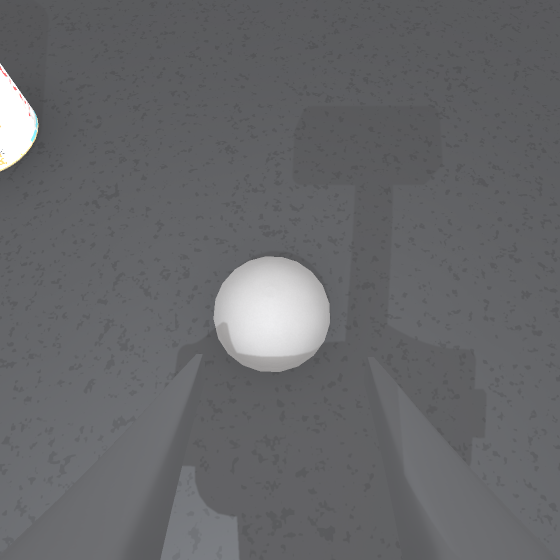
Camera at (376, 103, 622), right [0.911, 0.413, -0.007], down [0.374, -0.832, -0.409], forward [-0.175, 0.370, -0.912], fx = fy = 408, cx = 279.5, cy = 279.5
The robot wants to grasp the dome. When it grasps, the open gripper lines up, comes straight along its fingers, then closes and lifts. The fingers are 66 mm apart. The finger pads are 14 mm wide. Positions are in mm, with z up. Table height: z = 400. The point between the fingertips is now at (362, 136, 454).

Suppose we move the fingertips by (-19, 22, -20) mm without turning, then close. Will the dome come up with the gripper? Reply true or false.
false

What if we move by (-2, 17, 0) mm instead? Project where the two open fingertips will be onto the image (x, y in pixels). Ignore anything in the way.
(219, 327) and (373, 330)

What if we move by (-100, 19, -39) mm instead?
(77, 275) and (194, 277)
